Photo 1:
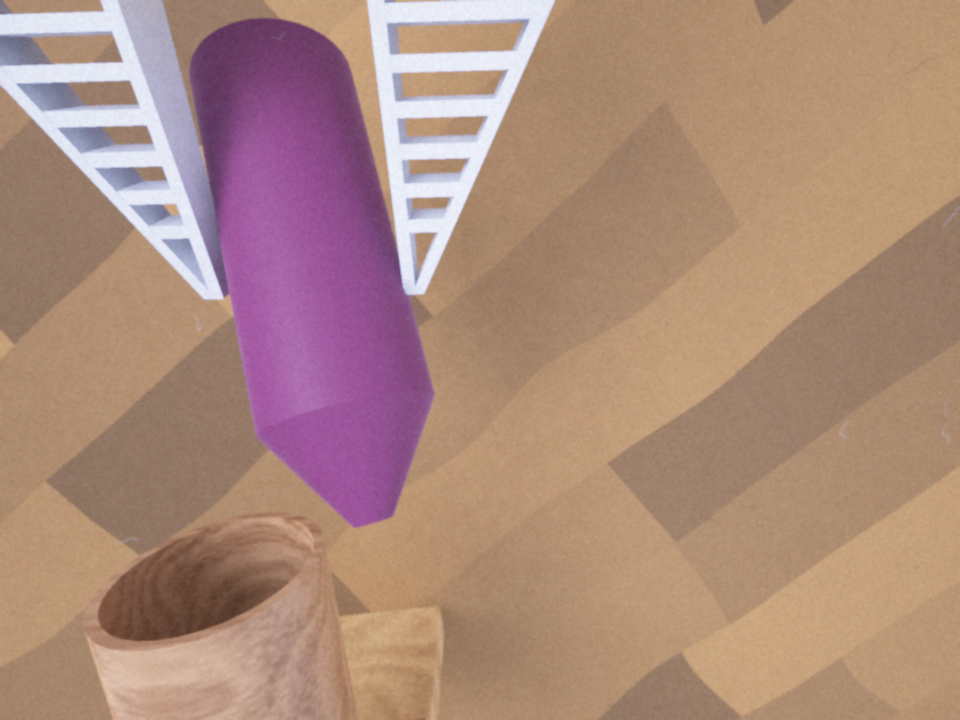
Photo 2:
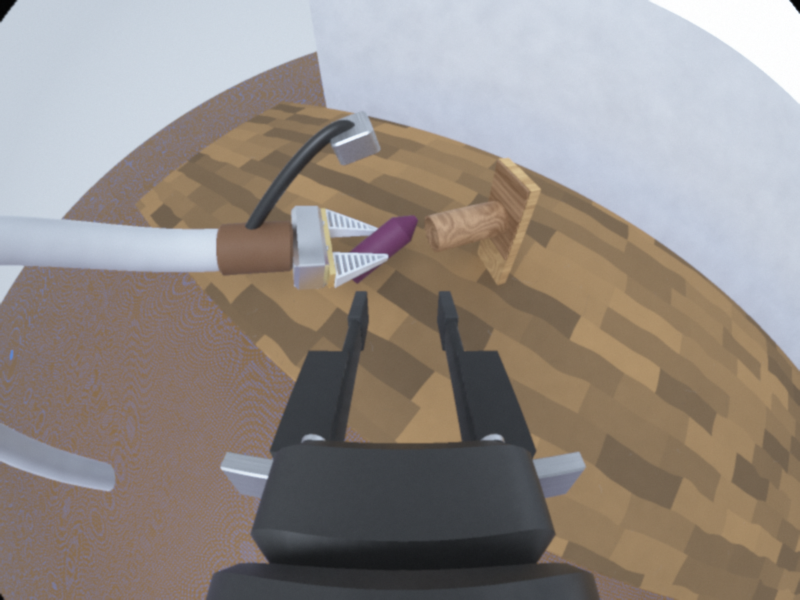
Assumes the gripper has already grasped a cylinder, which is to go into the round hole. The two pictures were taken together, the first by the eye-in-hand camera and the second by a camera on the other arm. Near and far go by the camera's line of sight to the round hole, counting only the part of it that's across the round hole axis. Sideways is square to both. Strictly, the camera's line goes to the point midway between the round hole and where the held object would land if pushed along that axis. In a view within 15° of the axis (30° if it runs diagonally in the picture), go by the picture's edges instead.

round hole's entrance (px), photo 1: [214, 567]
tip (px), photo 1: [373, 521]
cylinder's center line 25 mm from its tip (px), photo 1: [343, 385]
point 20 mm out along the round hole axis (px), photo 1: [188, 462]
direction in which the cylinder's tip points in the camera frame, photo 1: [0.26, 0.95, -0.19]
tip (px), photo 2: [416, 217]
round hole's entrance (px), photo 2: [431, 234]
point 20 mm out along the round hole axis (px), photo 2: [412, 239]
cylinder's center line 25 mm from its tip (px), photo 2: [397, 232]
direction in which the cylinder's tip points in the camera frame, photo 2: [0.78, -0.61, -0.12]
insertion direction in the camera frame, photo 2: [0.94, -0.30, 0.15]
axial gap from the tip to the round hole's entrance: 5.1 mm
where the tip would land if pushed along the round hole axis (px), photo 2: [420, 216]
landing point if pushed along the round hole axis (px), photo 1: [378, 547]

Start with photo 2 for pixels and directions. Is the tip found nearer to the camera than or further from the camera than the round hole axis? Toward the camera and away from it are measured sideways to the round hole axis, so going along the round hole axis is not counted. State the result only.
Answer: further

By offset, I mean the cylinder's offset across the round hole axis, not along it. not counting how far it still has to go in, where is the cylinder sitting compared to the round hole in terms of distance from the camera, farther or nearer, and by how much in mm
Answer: farther, 20.6 mm

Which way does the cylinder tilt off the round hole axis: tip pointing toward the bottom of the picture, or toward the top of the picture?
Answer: up

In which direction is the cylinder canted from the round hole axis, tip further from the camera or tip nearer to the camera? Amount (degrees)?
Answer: nearer, 10.8°

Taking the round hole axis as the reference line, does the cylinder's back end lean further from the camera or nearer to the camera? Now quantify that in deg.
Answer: further, 10.8°
